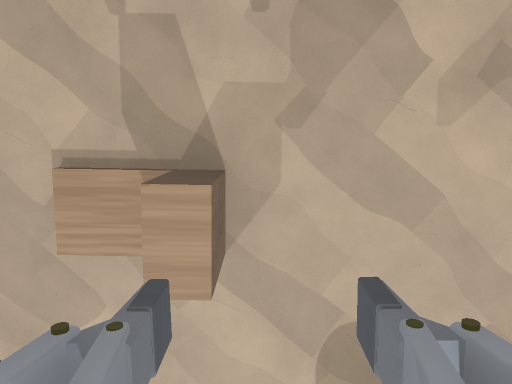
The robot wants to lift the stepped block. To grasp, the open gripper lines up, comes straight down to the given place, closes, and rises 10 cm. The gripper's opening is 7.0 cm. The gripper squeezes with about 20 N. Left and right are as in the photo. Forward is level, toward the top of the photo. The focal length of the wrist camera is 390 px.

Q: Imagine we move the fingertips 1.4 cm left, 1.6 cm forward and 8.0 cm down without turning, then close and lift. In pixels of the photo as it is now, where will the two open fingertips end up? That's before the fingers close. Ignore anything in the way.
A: [176, 221] and [298, 219]

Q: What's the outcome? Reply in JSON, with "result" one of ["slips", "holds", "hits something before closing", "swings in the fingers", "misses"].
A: {"result": "hits something before closing"}

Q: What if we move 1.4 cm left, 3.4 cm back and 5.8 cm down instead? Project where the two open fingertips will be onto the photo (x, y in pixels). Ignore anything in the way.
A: [171, 320] and [301, 319]

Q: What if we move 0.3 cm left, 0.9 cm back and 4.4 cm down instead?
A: [185, 287] and [327, 285]

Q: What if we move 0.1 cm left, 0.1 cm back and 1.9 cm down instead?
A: [178, 291] and [343, 289]

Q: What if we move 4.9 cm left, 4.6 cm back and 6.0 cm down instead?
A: [109, 338] and [237, 337]

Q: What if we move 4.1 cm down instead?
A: [190, 271] and [335, 269]

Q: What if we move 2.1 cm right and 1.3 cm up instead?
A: [222, 327] and [428, 325]

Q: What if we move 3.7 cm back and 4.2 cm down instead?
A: [192, 342] and [333, 340]

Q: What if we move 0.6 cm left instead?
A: [155, 309] and [341, 307]
